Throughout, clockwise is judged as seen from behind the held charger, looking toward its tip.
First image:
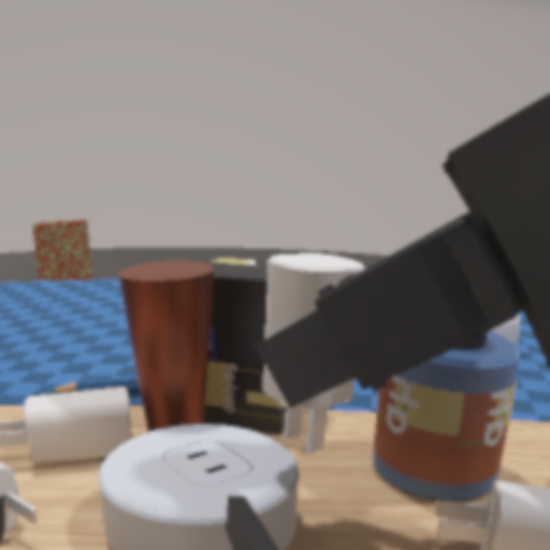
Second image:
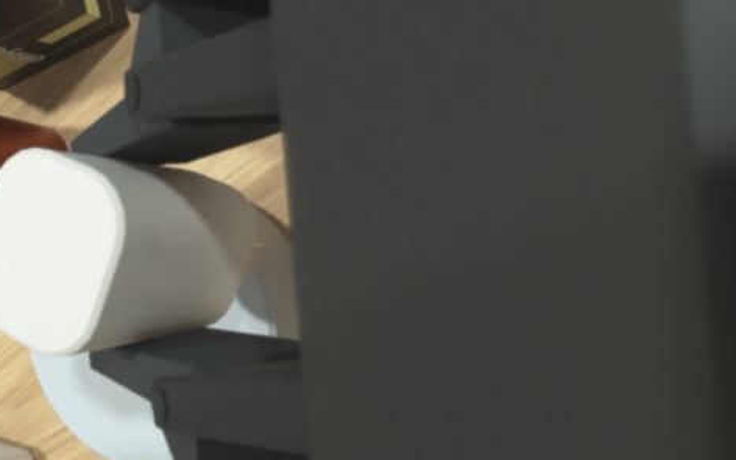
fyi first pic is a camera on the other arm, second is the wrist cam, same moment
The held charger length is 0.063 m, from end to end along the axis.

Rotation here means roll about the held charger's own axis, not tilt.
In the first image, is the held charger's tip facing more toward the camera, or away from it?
Away
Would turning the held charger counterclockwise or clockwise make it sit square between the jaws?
Counterclockwise
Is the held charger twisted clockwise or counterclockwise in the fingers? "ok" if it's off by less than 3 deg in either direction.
Clockwise
